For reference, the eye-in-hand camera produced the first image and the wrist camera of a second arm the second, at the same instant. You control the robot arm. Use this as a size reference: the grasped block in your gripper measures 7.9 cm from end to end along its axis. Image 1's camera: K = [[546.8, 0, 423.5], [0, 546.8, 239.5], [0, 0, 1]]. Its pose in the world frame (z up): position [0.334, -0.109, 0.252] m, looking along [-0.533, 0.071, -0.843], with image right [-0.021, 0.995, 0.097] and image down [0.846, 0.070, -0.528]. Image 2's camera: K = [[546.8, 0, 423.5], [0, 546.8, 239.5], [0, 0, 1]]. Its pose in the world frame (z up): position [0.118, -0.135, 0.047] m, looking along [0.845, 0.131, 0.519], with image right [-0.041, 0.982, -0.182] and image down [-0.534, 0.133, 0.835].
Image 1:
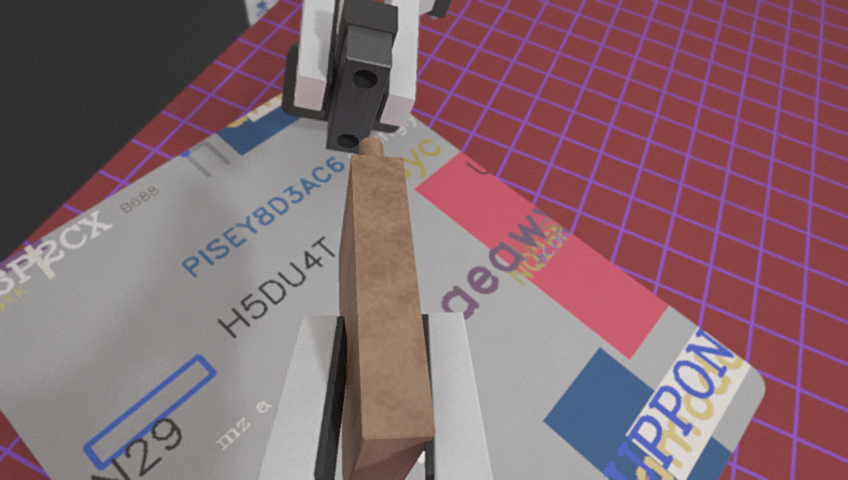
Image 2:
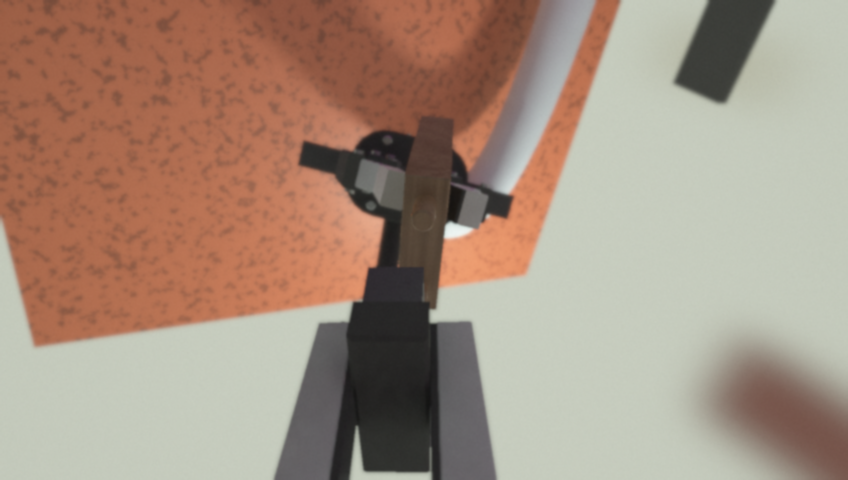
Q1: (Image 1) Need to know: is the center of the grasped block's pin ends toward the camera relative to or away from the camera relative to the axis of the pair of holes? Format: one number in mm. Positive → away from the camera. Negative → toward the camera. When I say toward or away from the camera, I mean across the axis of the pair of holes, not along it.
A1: 5
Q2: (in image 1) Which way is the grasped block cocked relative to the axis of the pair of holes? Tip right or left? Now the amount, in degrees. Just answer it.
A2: left, 3 degrees
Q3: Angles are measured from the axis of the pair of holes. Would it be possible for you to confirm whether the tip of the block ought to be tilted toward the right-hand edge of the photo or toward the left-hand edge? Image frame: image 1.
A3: It ought to be tilted toward the right-hand edge.
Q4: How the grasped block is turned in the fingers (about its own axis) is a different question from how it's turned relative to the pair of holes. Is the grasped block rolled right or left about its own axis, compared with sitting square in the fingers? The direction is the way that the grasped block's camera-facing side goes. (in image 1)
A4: right
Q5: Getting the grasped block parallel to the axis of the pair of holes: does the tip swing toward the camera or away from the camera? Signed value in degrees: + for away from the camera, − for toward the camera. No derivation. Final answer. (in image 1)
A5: -7
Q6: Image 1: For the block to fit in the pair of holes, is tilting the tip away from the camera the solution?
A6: No
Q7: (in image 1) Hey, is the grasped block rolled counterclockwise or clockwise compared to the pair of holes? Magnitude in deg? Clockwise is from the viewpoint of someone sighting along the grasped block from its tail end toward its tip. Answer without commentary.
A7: counterclockwise, 5 degrees
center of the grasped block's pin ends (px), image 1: (365, 178)
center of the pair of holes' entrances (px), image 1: (355, 112)
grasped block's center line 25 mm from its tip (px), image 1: (369, 250)
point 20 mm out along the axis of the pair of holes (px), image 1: (353, 167)
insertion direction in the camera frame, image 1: [-0.03, -0.87, 0.49]
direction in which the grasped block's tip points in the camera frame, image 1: [-0.11, -0.80, 0.59]
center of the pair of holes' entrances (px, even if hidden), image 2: (399, 331)
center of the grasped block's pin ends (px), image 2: (418, 267)
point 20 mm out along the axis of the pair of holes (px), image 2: (403, 279)
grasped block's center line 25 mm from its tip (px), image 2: (424, 227)
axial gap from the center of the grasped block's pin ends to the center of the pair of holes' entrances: 20 mm
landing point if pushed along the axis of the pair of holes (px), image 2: (415, 319)
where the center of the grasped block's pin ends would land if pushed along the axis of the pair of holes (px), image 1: (366, 123)
